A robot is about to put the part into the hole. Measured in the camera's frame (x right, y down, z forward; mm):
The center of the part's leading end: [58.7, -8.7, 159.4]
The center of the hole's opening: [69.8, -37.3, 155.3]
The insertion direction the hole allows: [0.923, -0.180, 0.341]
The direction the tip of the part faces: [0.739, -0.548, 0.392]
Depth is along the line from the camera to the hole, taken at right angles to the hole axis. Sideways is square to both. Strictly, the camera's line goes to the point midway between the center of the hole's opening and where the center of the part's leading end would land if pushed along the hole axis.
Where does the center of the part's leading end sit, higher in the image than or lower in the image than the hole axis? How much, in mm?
Lower, 26.6 mm
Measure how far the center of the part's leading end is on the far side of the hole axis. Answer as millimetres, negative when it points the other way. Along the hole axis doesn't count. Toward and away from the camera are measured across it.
7.3
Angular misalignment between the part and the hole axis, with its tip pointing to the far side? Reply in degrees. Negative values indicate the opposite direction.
7
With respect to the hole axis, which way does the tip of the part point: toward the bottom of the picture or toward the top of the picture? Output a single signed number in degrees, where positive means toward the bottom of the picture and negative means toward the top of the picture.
-23
